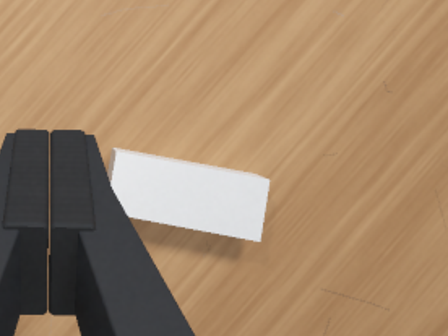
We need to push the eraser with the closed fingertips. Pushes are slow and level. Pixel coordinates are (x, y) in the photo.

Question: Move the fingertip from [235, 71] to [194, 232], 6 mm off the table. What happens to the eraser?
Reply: It slides, and turns clockwise by about 55° (seen from above).
